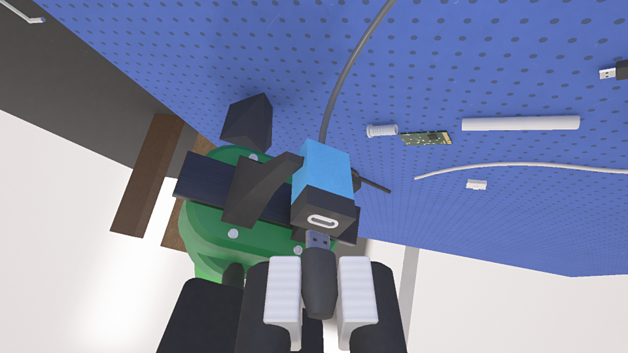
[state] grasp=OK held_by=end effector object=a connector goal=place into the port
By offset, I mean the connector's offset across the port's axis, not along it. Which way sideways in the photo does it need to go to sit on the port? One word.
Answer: right
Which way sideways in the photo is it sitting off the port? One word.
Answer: left
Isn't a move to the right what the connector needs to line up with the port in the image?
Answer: Yes
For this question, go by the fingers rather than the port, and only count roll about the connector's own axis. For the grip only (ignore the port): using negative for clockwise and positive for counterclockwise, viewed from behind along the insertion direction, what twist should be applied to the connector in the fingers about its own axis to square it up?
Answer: 30°
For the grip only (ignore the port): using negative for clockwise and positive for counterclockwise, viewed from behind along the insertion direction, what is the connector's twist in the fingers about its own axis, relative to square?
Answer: -30°
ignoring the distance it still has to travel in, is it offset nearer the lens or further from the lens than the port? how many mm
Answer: nearer the lens, 2.2 mm
